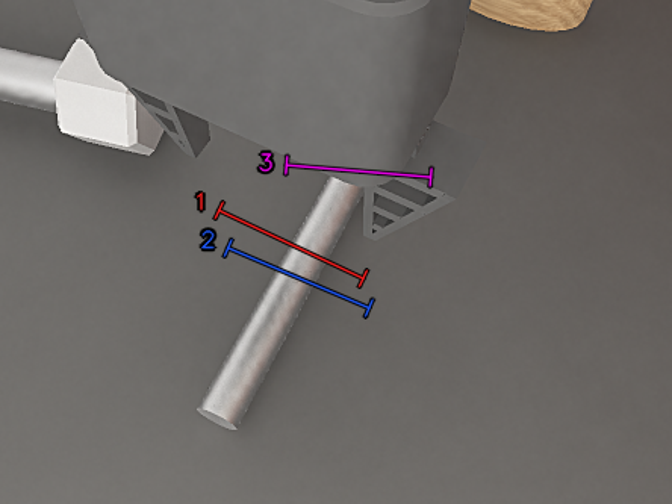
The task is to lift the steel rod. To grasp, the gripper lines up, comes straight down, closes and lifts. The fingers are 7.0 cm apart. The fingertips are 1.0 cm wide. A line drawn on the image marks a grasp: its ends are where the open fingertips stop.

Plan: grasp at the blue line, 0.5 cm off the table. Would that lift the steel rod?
Yes
